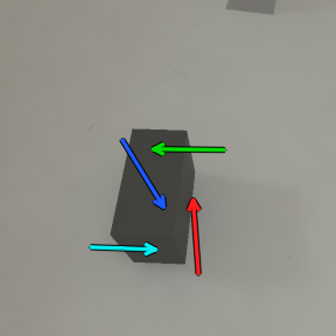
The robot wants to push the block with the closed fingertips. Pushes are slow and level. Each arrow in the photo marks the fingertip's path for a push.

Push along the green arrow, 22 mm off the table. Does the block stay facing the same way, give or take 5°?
No.
